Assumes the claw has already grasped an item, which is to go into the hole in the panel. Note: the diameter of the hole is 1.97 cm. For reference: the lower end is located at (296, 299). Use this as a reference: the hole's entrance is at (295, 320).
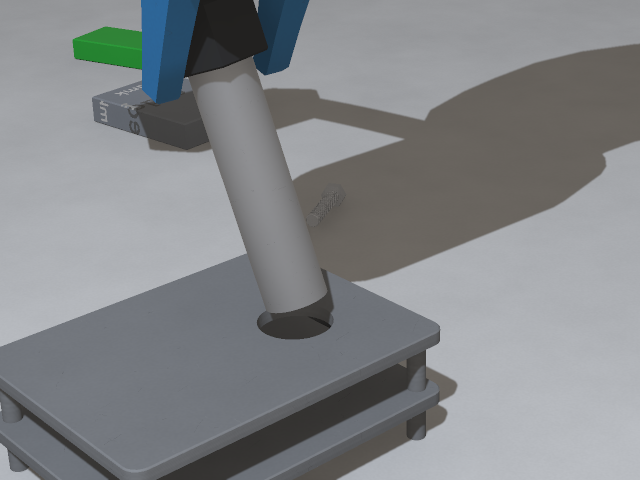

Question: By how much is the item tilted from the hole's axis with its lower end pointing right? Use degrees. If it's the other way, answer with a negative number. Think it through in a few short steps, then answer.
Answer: Lower end at (296, 299)
50 mm back along its center line: (235, 113)
If it were straight, that would be at (288, 113)
The difference has a component of 53.8 px left
At about 4.14 px/mm, that's 53.8 / 4.14 = 13.0 mm
Its rear end leans asin(13.0 / 50) = 15° that way, so its lower end points right
Final answer: 15

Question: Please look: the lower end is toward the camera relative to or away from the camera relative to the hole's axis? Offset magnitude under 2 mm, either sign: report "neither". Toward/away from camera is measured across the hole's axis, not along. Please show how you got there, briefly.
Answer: Lower end at (296, 299), hole at (295, 320)
Gap along the axis ≈ 5.7 mm
Pushed straight in, it lands at (297, 319)
Its miss has a component of 1.6 px away from the camera
Scale that way ≈ 1.83 px/mm
Offset = 1.6 / 1.83 = 0.9 mm
Final answer: neither

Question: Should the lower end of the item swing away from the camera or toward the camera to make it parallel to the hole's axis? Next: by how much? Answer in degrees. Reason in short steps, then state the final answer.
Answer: If it were straight, the item would be seen about 63° from end-on
It's seen about 73° from end-on
Its rear end leans 73 - 63 = 10° away from the camera, so its lower end points toward the camera
Final answer: Away, 10°

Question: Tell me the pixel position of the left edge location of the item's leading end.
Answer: (265, 308)

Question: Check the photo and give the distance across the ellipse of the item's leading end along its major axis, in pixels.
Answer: 64 px

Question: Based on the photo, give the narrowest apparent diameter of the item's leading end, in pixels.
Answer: 19 px

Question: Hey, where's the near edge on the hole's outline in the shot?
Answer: (295, 339)

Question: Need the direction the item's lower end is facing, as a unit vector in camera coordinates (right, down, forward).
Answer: [0.29, 0.92, 0.26]

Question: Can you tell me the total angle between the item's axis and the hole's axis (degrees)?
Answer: 18°
